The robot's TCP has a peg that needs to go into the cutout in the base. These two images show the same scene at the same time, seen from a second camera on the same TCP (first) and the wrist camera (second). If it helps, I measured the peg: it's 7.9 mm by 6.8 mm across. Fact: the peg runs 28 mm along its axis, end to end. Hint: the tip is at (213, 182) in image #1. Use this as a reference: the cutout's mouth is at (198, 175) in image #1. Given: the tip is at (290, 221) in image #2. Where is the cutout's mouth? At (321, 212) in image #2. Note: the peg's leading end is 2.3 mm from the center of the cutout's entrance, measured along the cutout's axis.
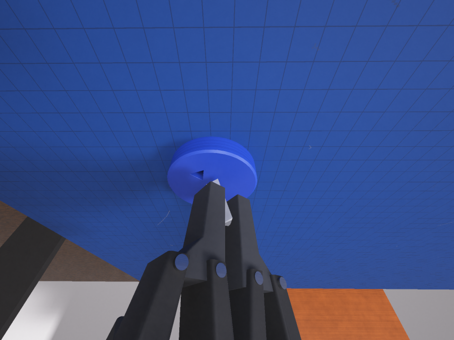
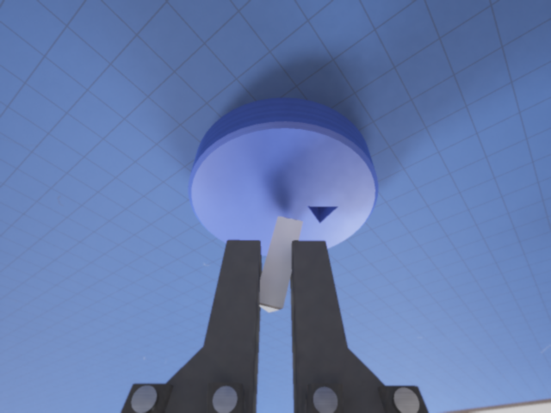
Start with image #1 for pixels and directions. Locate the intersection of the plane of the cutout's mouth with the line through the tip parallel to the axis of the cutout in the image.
(213, 180)
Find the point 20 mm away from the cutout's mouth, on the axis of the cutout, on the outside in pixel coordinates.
(194, 203)
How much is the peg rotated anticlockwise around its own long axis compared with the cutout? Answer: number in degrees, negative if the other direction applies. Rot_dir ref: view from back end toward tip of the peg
0.3
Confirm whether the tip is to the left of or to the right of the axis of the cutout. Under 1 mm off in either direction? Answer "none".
right
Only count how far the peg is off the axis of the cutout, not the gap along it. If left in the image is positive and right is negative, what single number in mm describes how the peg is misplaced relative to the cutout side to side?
-9 mm
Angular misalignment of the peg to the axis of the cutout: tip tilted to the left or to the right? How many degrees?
left, 16.9 degrees
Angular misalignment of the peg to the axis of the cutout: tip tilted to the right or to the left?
left
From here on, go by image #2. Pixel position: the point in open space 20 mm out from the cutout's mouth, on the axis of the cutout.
(328, 267)
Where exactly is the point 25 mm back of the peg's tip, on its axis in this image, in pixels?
(270, 299)
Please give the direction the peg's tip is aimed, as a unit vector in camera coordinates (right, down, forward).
[0.24, -0.82, 0.52]
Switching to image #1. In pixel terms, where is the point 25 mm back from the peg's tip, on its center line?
(225, 219)
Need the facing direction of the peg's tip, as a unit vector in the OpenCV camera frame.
[-0.29, -0.70, 0.65]
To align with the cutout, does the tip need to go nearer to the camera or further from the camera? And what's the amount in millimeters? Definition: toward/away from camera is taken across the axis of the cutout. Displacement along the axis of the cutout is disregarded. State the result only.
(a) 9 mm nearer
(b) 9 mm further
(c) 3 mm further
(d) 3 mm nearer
d
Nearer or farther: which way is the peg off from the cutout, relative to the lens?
Farther
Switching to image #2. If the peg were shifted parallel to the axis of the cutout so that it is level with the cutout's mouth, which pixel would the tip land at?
(290, 215)
